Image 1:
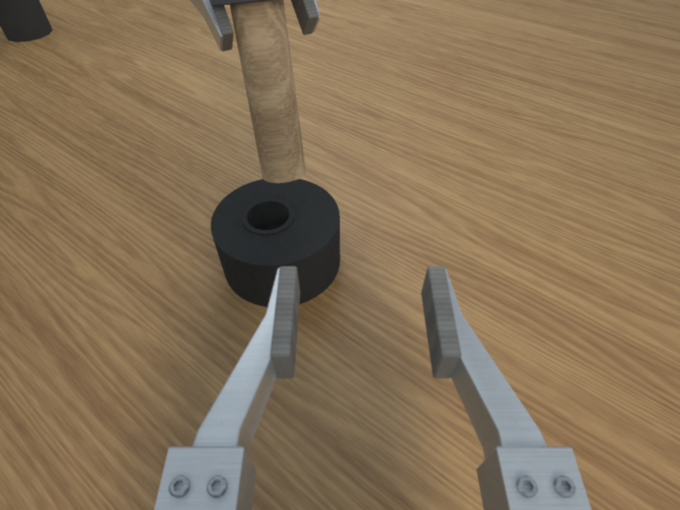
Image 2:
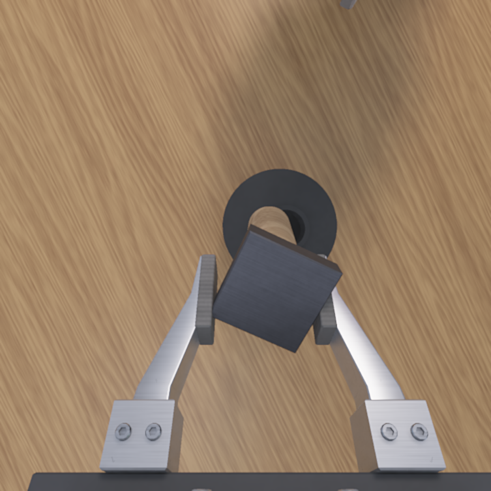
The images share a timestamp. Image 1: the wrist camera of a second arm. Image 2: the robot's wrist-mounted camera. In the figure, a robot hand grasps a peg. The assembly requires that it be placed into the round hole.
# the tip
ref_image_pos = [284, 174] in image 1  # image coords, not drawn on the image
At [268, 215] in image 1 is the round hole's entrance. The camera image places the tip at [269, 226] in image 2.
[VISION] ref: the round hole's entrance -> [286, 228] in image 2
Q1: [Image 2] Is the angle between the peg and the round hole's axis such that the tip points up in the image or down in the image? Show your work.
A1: Tip at [269, 226]
50 mm back along its center line: [270, 253]
If it were straight, that would be at [276, 223]
The difference has a component of 30.3 px down in the image
At about 2.22 px/mm, that's 30.3 / 2.22 = 13.6 mm
Its rear end leans asin(13.6 / 50) = 16° that way, so its tip points up in the image
Answer: up
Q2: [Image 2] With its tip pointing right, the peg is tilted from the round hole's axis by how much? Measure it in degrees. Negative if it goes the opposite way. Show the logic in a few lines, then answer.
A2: Tip at [269, 226]
50 mm back along its center line: [270, 253]
If it were straight, that would be at [276, 223]
The difference has a component of 5.3 px left
At about 2.22 px/mm, that's 5.3 / 2.22 = 2.4 mm
Its rear end leans asin(2.4 / 50) = 3° that way, so its tip points right
Answer: 3
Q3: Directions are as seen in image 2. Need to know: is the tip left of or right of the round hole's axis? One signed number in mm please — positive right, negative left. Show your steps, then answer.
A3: Tip at [269, 226], round hole at [286, 228]
Gap along the axis ≈ 26.2 mm
Pushed straight in, it lands at [266, 228]
Its miss has a component of 19.6 px left
Scale that way ≈ 1.51 px/mm
Offset = 19.6 / 1.51 = 13.0 mm
Answer: -13.0
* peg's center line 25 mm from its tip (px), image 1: [277, 129]
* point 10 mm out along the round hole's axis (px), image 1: [265, 202]
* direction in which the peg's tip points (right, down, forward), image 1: [0.08, 0.84, 0.53]
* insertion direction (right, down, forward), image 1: [0.01, 0.67, 0.74]
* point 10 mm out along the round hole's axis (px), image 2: [287, 228]
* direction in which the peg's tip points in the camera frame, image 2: [0.05, -0.29, 0.95]
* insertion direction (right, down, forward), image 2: [0.00, -0.02, 1.00]
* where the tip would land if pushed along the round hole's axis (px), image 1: [288, 209]
